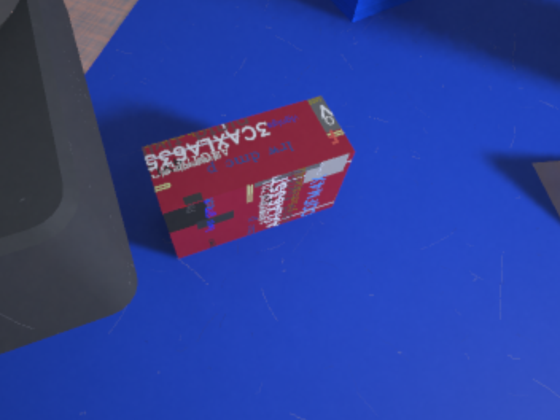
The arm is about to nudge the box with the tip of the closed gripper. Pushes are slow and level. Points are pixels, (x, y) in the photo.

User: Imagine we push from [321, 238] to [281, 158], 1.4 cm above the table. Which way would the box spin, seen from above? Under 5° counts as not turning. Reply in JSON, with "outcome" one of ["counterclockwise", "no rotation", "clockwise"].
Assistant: {"outcome": "counterclockwise"}
